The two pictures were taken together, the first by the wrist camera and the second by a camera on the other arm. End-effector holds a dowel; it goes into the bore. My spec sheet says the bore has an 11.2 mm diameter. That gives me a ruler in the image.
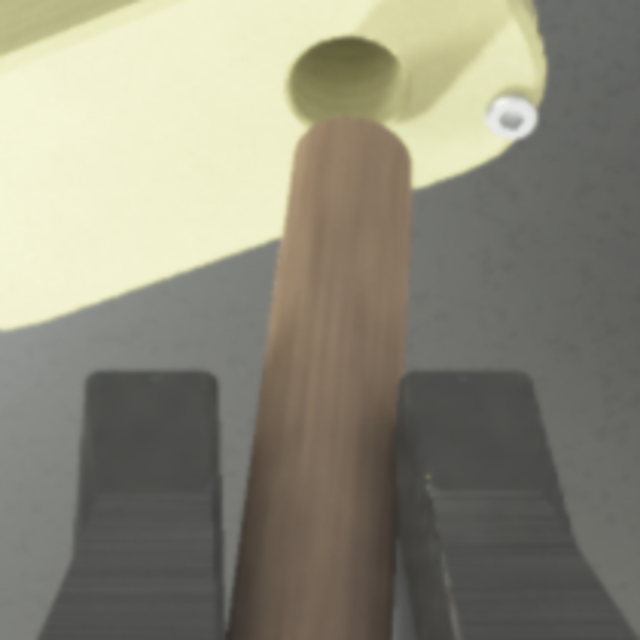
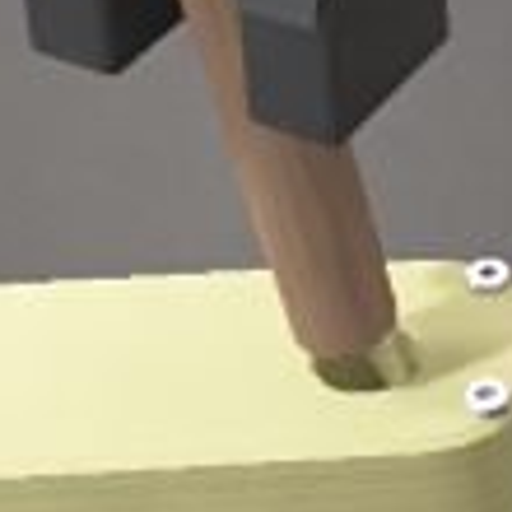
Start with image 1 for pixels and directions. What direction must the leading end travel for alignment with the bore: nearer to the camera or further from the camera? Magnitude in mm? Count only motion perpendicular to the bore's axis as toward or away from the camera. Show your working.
Image 1: leading end at (353, 156), bore at (347, 88)
Image 2: leading end at (347, 328), bore at (366, 354)
Let g be the gap along the axis, d the offset away from image 1's camera, and s the offset to the right in image 1
s ≈ 0.3 mm
In image 1 it looks 6.2 mm out along the axis: 0.59 g + 0.81 d = 6.2
In image 2 it looks 2.9 mm out along the axis: 0.76 g - 0.54 d - 0.35 s = 2.9
Solving: g = 6.2 mm, d = 3.1 mm
Answer: Nearer, 3.1 mm

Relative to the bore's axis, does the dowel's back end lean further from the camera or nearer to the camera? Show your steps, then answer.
If it were straight, the dowel would be seen about 38° from end-on
It's seen about 41° from end-on
Its back end leans 41 - 38 = 3° further from the camera, so its leading end points nearer to the camera
Answer: Further

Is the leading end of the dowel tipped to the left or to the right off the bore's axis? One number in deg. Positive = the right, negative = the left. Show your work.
Leading end at (353, 156)
30 mm back along its center line: (328, 422)
If it were straight, that would be at (361, 410)
The difference has a component of 32.9 px to the left
At about 13.29 px/mm, that's 32.9 / 13.29 = 2.5 mm
Its back end leans asin(2.5 / 30) = 5° that way, so its leading end points to the right
Answer: 5

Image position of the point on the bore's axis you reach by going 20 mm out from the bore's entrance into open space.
(352, 232)

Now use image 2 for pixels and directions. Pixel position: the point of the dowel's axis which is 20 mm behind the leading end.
(298, 170)

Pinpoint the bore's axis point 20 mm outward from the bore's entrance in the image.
(339, 200)

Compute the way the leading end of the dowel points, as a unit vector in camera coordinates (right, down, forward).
[0.13, 0.69, 0.71]

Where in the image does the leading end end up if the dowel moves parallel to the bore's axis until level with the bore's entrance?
(355, 374)

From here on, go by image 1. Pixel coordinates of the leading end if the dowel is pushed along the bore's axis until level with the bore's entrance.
(351, 115)

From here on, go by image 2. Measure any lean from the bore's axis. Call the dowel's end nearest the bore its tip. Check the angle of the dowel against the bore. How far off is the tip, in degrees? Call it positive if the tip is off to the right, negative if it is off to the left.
+5°
